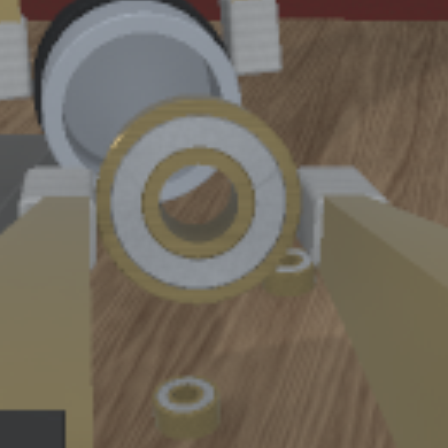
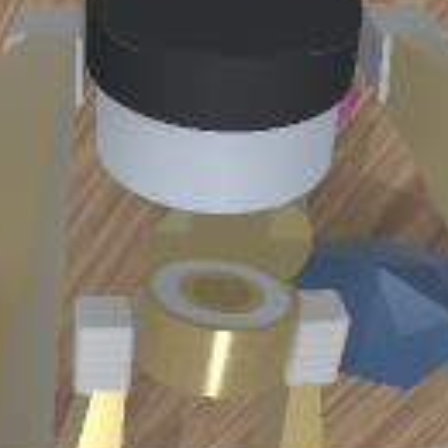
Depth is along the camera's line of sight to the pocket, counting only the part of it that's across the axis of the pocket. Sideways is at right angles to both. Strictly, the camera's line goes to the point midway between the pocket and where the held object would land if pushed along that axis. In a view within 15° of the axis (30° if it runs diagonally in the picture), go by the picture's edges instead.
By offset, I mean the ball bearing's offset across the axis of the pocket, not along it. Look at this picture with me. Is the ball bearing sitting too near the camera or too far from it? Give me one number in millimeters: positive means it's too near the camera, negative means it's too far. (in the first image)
-3.7 mm
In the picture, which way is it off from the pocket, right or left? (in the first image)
right
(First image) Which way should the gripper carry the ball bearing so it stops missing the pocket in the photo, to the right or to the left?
It should carry it to the left.
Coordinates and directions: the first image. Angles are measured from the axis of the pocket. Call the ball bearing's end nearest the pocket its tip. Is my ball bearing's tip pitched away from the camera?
Yes.
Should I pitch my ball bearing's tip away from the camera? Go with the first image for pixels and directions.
No.
